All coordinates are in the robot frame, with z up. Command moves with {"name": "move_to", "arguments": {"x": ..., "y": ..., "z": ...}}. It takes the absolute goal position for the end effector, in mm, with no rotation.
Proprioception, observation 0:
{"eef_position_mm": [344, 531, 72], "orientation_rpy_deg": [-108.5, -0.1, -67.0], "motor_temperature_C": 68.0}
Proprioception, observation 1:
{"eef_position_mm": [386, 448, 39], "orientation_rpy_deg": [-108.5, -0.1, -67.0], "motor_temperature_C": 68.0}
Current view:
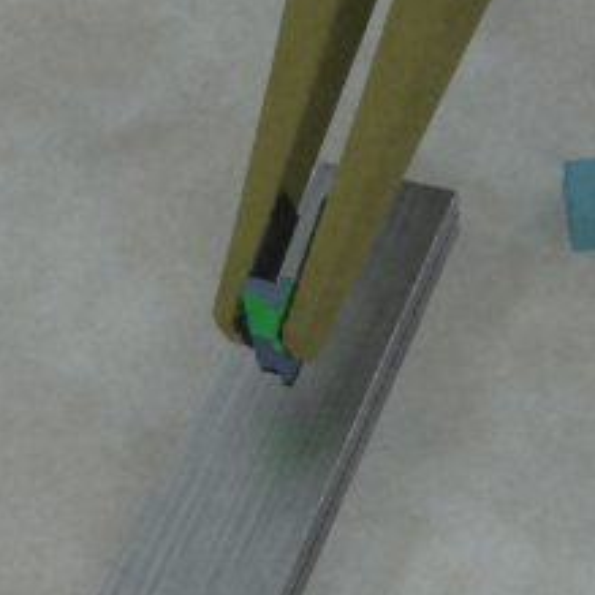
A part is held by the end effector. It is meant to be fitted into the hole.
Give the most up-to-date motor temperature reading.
68.0 C

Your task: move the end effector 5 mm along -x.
{"name": "move_to", "arguments": {"x": 381, "y": 448, "z": 39}}

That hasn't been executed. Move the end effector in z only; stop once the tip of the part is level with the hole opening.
{"name": "move_to", "arguments": {"x": 386, "y": 448, "z": 28}}
